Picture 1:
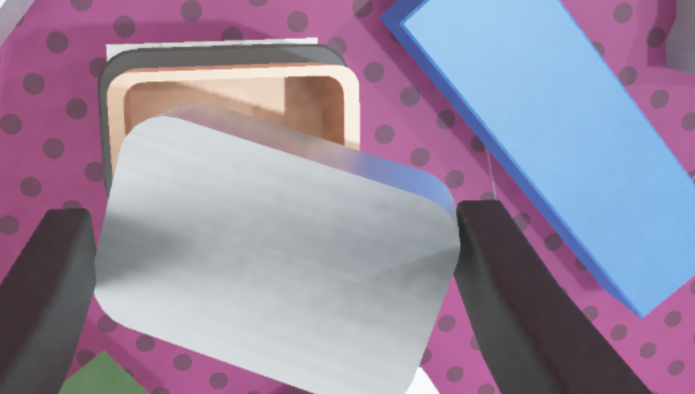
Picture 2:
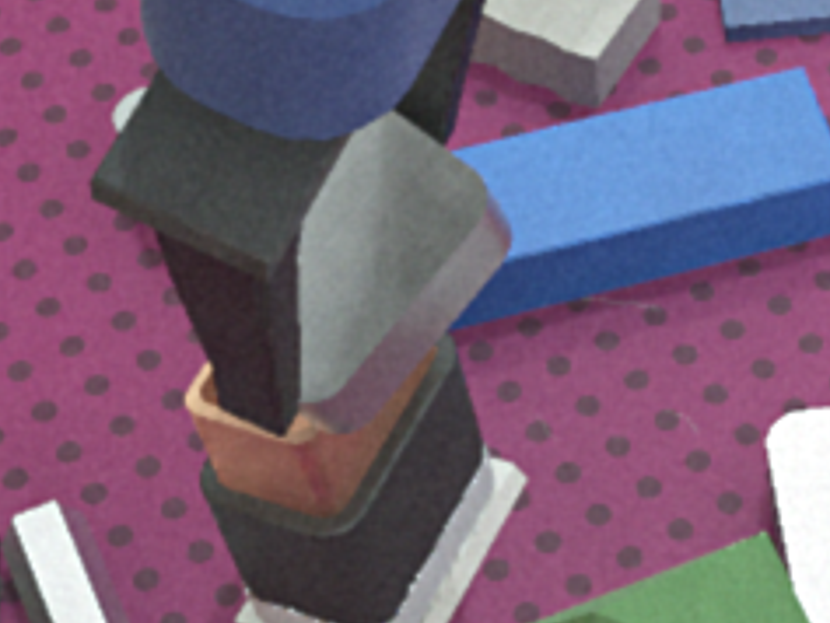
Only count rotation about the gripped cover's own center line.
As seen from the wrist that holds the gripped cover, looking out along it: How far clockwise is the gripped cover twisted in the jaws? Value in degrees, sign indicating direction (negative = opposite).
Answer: 17

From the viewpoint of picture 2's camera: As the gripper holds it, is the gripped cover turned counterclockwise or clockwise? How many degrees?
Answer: 17° clockwise

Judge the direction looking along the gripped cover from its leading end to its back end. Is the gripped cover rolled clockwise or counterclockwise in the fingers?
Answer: Counterclockwise

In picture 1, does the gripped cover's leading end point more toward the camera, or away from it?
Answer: Away
